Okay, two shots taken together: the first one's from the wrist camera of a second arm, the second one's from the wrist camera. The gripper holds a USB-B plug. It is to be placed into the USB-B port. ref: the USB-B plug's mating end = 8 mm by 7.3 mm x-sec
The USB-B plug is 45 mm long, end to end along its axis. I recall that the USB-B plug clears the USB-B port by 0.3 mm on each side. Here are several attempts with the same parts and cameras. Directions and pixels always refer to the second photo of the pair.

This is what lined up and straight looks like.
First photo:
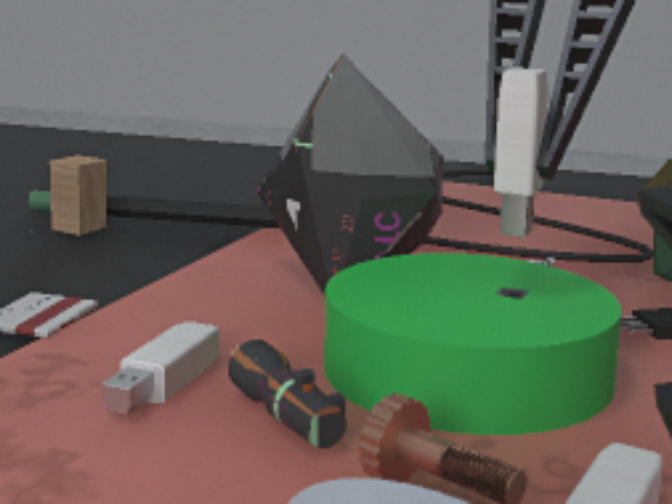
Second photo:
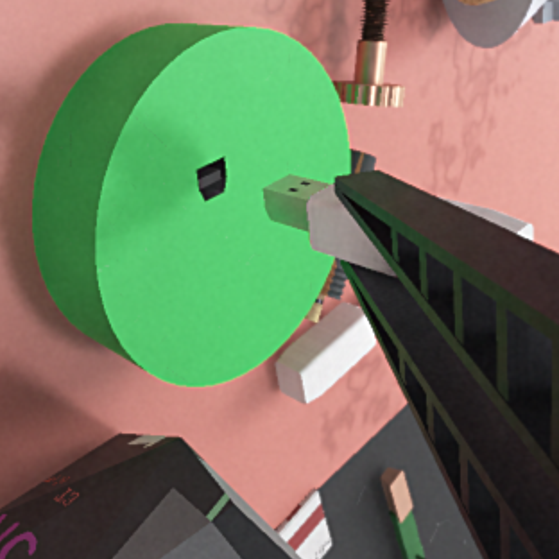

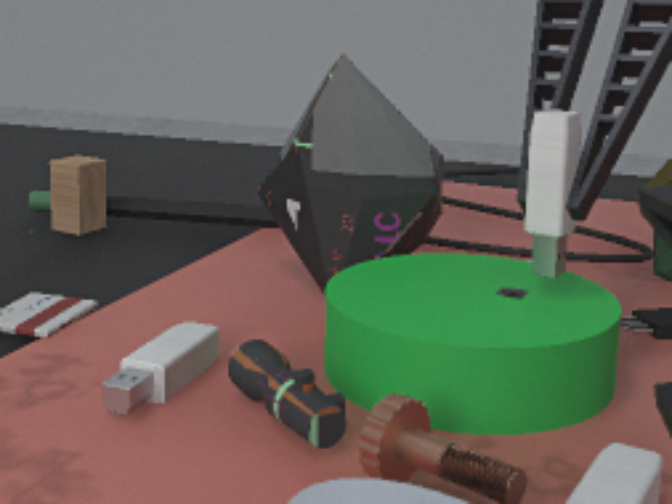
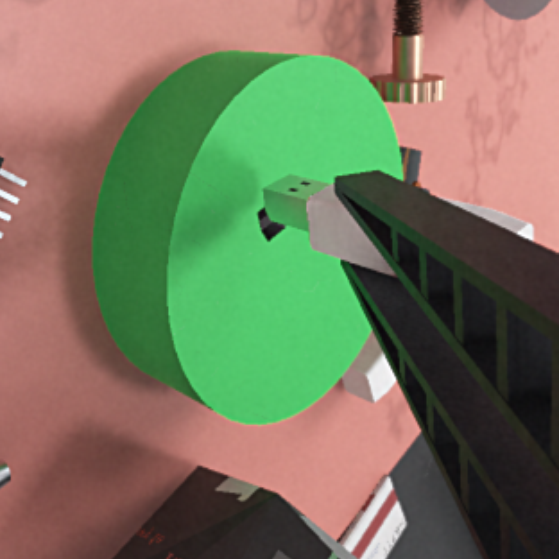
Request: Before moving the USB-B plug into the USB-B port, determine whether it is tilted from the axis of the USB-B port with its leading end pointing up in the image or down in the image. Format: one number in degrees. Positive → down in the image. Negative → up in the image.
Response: -1
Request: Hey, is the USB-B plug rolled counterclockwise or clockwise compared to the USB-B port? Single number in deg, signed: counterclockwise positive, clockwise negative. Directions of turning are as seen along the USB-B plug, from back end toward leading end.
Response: -7
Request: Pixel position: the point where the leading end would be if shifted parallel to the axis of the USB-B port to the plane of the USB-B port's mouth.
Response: (253, 192)
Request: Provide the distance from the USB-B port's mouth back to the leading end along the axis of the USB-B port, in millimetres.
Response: 6 mm

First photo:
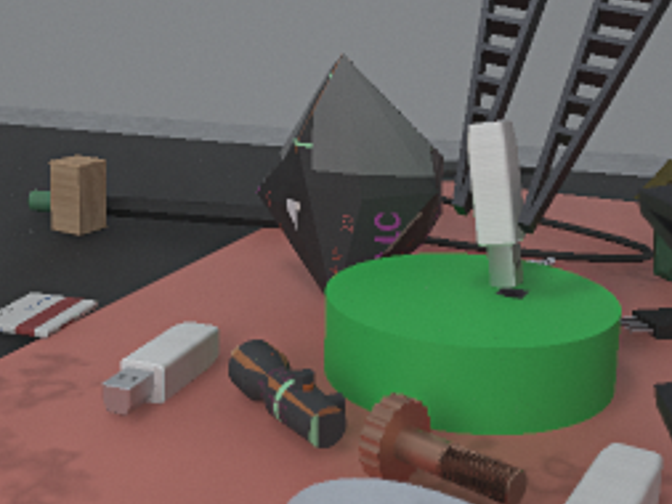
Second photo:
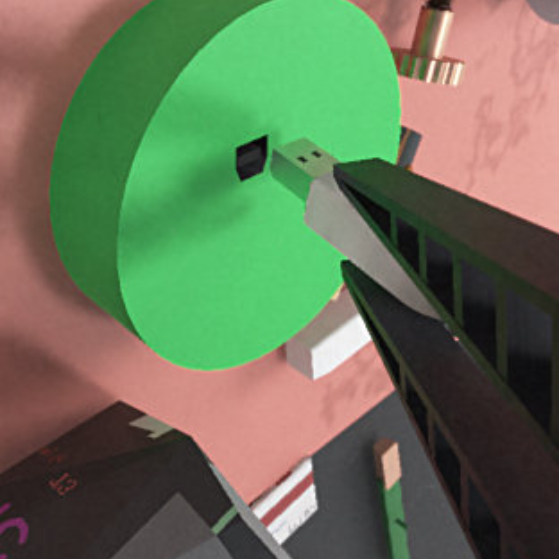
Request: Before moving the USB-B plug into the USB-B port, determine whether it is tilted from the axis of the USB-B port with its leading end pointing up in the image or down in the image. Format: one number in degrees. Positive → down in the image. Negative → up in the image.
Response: -11
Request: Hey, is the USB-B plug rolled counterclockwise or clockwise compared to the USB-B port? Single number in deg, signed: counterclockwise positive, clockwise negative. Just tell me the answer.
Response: 0
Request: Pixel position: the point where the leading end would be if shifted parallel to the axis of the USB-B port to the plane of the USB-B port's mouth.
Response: (271, 151)
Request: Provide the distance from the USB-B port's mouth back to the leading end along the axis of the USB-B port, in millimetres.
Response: 4 mm

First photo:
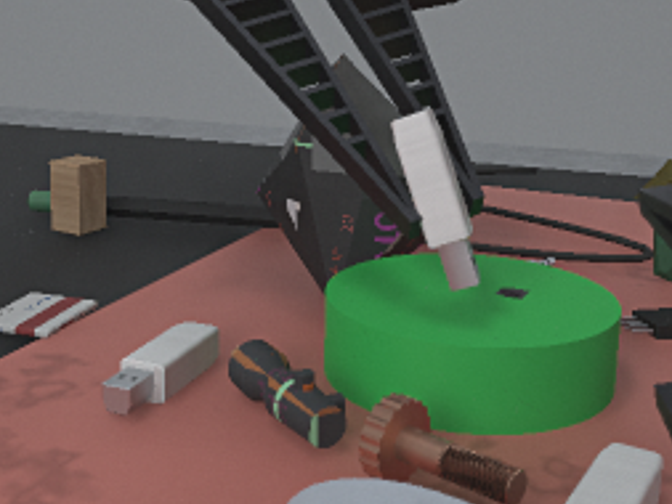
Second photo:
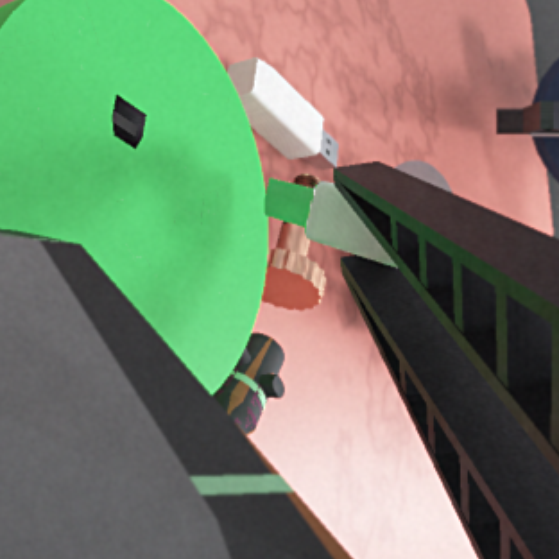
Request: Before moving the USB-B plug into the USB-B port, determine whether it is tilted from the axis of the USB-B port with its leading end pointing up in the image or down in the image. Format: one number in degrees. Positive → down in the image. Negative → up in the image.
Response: -18
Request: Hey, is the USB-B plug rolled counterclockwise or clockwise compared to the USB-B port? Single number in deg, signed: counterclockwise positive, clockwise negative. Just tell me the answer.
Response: 15
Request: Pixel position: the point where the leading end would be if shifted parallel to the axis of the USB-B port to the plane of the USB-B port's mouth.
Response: (230, 205)
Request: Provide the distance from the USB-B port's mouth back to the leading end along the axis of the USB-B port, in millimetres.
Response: 11 mm

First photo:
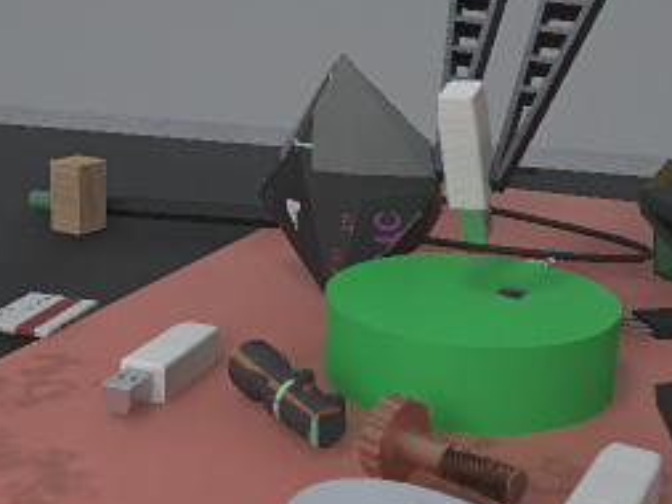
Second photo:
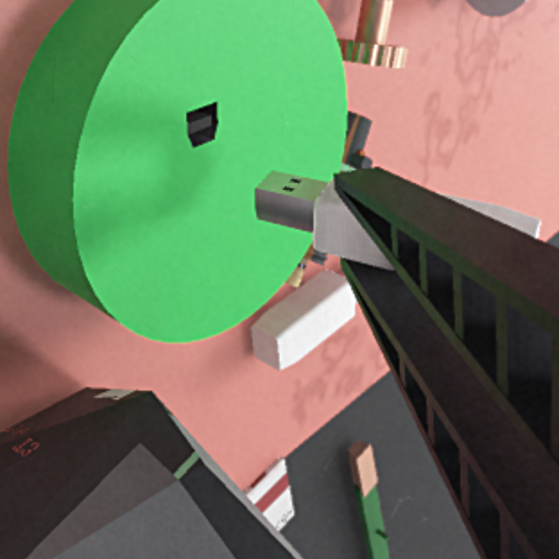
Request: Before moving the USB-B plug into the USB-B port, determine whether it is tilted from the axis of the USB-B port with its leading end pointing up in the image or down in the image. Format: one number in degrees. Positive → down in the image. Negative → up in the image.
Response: 6
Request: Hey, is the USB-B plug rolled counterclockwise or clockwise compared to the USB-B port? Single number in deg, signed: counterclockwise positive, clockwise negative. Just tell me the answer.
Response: 2
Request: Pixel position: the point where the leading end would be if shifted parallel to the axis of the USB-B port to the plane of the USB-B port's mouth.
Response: (206, 175)
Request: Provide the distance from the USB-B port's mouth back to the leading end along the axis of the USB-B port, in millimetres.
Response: 15 mm

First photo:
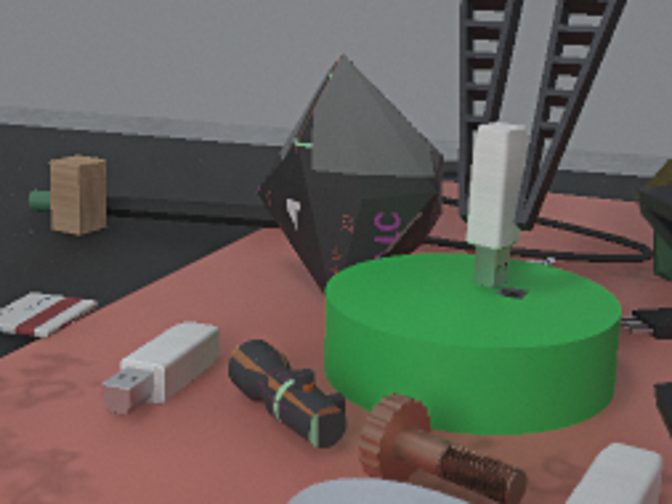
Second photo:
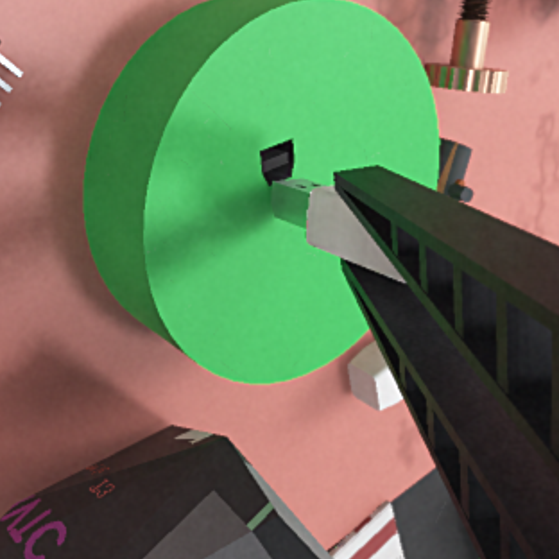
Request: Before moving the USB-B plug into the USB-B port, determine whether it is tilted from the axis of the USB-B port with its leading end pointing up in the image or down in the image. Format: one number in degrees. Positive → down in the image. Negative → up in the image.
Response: 1
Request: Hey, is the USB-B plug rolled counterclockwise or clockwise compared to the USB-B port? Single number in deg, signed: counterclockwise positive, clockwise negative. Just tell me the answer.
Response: -14
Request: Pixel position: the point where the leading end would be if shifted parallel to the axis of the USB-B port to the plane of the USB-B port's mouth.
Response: (280, 195)
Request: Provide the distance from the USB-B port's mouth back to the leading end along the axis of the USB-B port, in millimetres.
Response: 2 mm
